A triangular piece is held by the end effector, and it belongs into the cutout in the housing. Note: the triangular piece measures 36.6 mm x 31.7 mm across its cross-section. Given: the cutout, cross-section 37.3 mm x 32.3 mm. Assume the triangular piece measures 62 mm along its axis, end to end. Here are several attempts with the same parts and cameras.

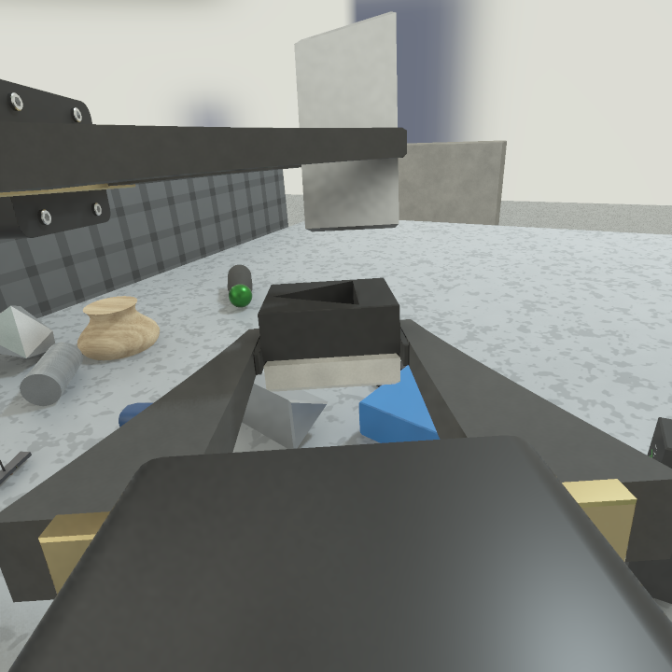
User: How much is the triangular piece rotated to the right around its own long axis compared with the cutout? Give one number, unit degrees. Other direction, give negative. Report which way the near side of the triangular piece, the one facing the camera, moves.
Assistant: -2

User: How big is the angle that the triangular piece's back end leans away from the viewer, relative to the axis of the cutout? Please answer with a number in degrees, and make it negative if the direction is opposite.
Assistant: 7

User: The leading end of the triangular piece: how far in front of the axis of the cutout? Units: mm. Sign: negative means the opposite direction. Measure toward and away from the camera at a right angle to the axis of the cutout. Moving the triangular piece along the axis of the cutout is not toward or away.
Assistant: 4.2

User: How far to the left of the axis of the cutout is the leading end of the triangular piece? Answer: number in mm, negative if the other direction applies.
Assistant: -14.5

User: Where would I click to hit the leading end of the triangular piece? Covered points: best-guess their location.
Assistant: [363, 229]

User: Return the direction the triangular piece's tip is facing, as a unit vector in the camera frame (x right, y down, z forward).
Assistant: [0.05, 0.97, 0.22]

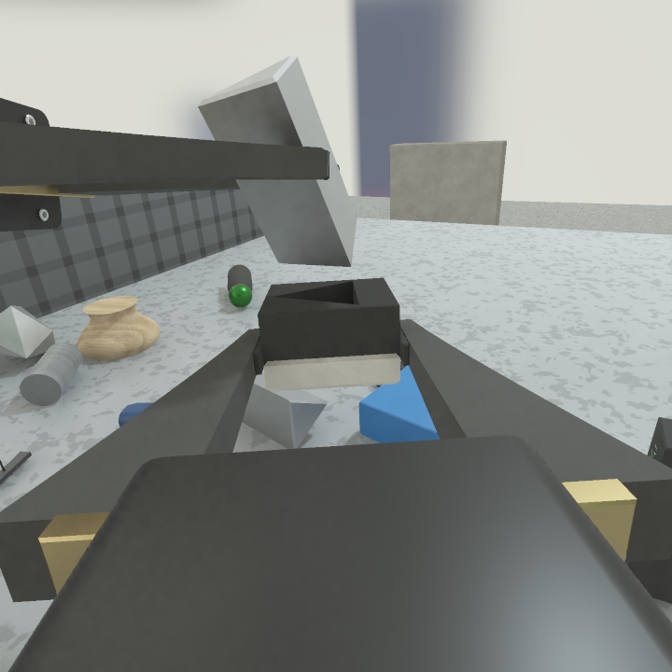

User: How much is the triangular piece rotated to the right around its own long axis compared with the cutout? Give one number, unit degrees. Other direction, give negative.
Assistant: -11

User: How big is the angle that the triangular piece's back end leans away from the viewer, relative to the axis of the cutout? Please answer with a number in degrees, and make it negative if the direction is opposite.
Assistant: -18

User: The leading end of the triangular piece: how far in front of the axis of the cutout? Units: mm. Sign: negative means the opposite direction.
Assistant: -2.2

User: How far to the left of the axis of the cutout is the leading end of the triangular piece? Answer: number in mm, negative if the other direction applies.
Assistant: -1.5

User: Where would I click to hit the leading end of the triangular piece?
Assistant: [329, 250]

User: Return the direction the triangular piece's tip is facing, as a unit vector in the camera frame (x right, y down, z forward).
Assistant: [0.35, 0.73, 0.58]

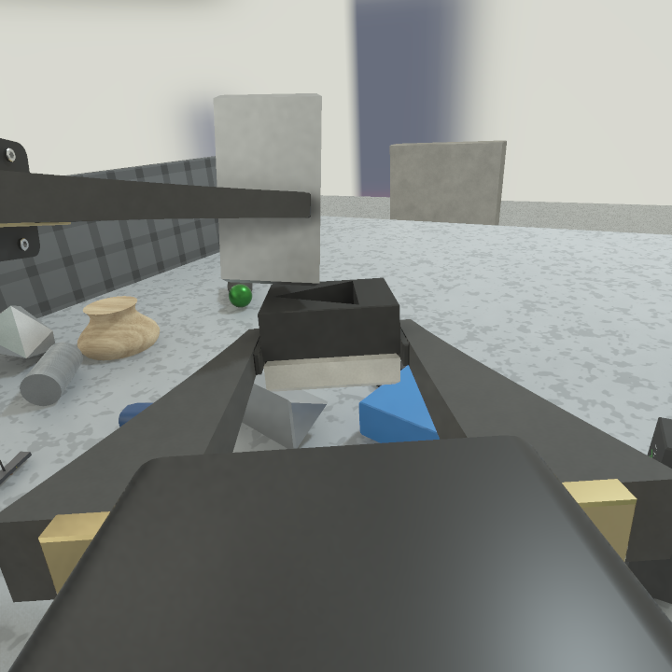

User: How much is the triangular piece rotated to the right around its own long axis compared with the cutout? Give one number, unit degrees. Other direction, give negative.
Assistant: 19

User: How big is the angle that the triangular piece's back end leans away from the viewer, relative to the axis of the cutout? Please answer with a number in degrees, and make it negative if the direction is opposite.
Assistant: 5

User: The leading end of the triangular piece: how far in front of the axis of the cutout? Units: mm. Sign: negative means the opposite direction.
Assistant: 0.2

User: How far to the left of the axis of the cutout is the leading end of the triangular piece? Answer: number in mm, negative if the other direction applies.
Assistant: 18.8

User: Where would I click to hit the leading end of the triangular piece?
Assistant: [277, 280]

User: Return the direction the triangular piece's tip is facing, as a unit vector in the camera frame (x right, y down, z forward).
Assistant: [-0.02, 0.97, 0.26]
